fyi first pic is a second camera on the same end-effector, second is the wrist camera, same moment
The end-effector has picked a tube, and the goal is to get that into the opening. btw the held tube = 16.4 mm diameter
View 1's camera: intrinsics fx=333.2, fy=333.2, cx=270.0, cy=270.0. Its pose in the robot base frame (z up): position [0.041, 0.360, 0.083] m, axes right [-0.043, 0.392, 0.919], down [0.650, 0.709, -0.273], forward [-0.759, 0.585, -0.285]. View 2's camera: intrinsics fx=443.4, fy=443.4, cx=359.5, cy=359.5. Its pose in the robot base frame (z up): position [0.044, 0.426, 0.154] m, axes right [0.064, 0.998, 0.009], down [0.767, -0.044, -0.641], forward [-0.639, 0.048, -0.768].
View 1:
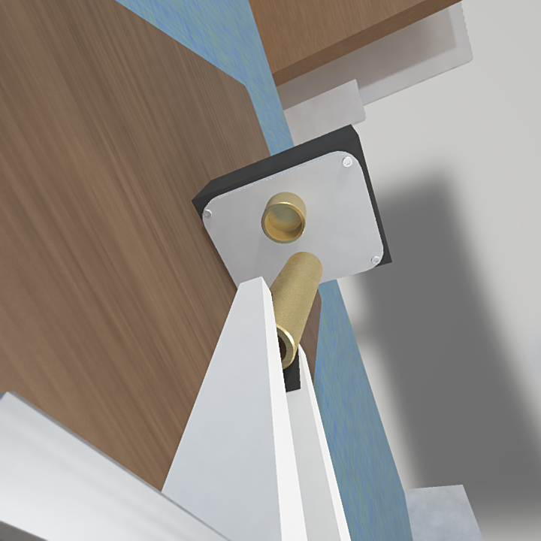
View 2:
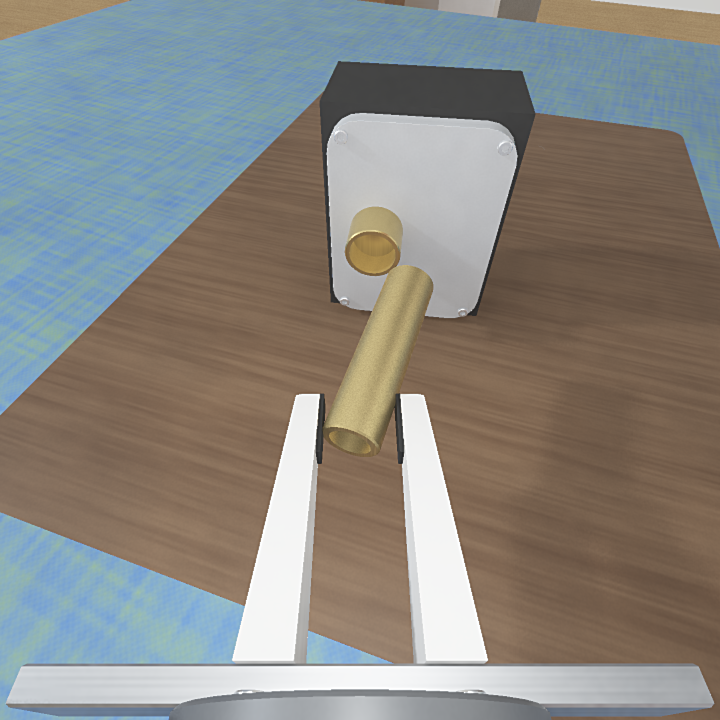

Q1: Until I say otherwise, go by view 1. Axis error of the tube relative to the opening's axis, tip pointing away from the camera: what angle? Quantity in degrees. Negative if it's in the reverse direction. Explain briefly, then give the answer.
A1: If it were straight, the tube would be seen about 30° from end-on
It's seen about 23° from end-on
Its rear end leans 30 - 23 = 7° toward the camera, so its tip points away from the camera
=> 7

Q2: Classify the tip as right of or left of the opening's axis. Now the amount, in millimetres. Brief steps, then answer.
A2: Tip at (304, 269), opening at (283, 224)
Gap along the axis ≈ 22.3 mm
Pushed straight in, it lands at (305, 246)
Its miss has a component of 25.0 px right
Scale that way ≈ 2.04 px/mm
Offset = 25.0 / 2.04 = 12.3 mm
=> Right, 12.3 mm

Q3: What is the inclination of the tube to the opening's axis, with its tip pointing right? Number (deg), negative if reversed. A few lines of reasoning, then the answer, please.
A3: Tip at (304, 269)
30 mm back along its center line: (289, 298)
If it were straight, that would be at (301, 310)
The difference has a component of 13.3 px left
At about 2.77 px/mm, that's 13.3 / 2.77 = 4.8 mm
Its rear end leans asin(4.8 / 30) = 9° that way, so its tip points right
=> 9

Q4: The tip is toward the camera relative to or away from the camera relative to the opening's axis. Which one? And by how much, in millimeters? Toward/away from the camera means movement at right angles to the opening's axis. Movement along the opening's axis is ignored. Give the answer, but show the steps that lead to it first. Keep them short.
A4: View 1: tip at (304, 269), opening at (283, 224)
View 2: tip at (409, 283), opening at (372, 254)
Let g be the gap along the axis, d the offset away from view 1's camera, and s the offset to the right in view 1
s ≈ 12.3 mm
In view 1 it looks 17.4 mm out along the axis: 0.39 g + 0.92 d - 0.09 s = 17.4
In view 2 it looks 7.3 mm out along the axis: 0.6 g + 0.28 d - 0.75 s = 7.3
Solving: g = 22.6 mm, d = 10.5 mm
=> Away, 10.5 mm
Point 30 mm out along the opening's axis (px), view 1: (277, 252)
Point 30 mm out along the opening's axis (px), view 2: (362, 308)
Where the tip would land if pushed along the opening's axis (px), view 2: (413, 244)

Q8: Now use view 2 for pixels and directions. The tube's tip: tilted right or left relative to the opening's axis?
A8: Right

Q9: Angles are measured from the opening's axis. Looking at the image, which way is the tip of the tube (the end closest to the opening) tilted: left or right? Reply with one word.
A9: right

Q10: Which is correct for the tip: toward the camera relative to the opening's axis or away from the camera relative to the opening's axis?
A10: Toward

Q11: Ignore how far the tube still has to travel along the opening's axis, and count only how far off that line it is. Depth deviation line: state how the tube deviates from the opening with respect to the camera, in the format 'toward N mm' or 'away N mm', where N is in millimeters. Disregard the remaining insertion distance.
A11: toward 6.7 mm
